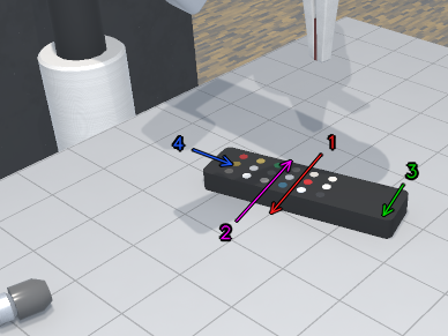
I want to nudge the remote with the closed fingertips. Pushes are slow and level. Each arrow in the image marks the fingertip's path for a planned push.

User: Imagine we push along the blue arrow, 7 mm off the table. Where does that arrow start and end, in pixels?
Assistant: From (193, 149) to (231, 164)

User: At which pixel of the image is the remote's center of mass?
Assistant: (303, 190)

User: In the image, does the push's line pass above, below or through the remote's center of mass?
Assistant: Through it

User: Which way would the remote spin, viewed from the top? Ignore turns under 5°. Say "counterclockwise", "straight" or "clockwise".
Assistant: straight
